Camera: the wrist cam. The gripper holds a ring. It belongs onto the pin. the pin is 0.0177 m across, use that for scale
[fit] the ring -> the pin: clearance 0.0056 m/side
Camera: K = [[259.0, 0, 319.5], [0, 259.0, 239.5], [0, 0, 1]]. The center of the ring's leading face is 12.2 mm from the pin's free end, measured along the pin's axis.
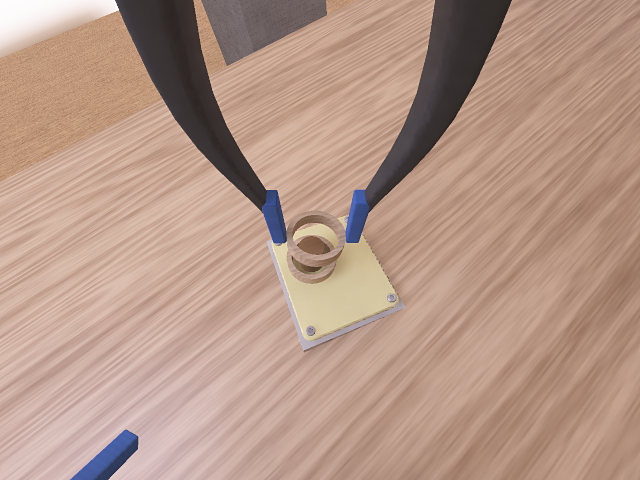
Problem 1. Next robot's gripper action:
Swing the ring's rear end 5° to the left, pivoting on its leading end. Then push it straight on.
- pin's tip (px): [311, 247]
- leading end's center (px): [315, 241]
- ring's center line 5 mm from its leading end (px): [316, 237]
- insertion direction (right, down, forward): [-0.01, 0.52, 0.85]
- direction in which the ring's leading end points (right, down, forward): [-0.09, 0.54, 0.84]
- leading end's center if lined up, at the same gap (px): [311, 237]
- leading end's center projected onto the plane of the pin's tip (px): [315, 250]
